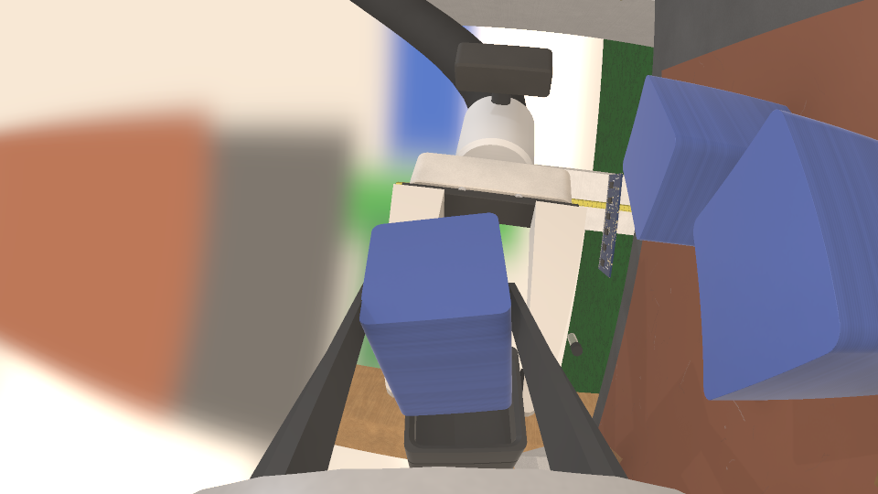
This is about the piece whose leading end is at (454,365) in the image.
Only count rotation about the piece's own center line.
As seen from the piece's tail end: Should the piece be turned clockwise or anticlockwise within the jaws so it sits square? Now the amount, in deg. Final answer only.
0°
